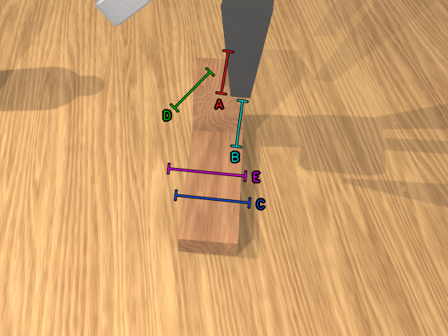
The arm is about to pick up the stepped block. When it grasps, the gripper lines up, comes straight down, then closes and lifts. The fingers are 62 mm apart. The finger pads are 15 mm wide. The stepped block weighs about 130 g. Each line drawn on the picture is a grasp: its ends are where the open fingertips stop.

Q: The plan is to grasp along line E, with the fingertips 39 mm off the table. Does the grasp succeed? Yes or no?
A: No
